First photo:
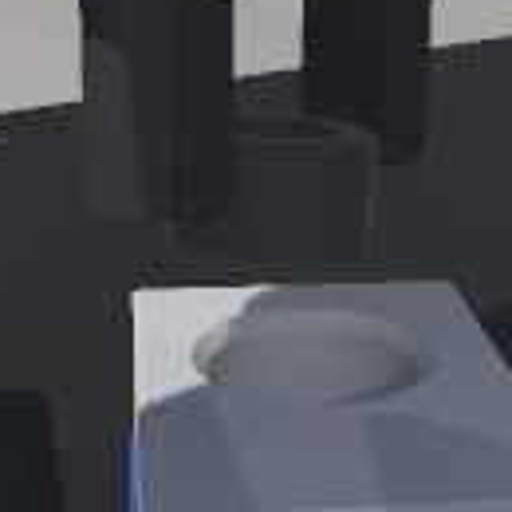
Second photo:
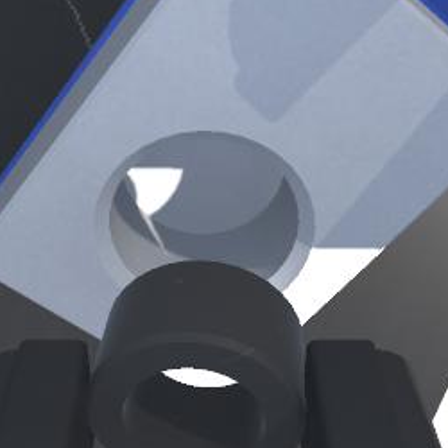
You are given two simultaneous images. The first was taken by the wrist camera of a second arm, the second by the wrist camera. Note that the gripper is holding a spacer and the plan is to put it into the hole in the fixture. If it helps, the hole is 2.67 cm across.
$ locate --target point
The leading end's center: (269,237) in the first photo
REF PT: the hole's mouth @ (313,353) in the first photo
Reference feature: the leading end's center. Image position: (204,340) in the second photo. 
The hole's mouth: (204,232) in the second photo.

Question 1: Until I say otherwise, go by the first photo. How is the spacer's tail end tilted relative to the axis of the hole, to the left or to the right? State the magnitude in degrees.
Right, 3°
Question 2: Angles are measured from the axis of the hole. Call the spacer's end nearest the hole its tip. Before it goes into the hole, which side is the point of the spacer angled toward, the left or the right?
It's angled toward the left.
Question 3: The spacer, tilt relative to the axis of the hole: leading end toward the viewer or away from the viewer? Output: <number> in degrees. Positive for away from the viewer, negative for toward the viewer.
-5
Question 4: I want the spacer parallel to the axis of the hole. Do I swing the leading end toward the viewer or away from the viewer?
Away
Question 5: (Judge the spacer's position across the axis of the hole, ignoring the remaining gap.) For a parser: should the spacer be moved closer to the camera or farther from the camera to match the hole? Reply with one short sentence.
It should be moved closer to the camera.
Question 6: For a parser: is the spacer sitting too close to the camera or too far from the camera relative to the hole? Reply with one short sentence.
It is too far from the camera.
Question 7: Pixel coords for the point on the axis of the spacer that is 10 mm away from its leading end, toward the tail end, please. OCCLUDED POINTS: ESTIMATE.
(273,159)
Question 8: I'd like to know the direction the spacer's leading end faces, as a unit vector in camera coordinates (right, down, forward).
[-0.07, 0.98, 0.20]
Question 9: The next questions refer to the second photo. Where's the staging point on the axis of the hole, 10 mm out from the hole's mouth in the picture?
(204,273)
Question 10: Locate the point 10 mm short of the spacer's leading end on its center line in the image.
(196,396)
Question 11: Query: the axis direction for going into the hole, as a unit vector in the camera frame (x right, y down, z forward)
[0.00, -0.52, 0.85]
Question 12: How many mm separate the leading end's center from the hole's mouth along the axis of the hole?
13.2 mm
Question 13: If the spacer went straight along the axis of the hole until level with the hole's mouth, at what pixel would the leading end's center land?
(203,282)
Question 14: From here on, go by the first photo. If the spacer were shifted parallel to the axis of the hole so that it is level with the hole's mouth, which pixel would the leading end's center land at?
(267,334)
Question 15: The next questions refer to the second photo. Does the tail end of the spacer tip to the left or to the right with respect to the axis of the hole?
Left
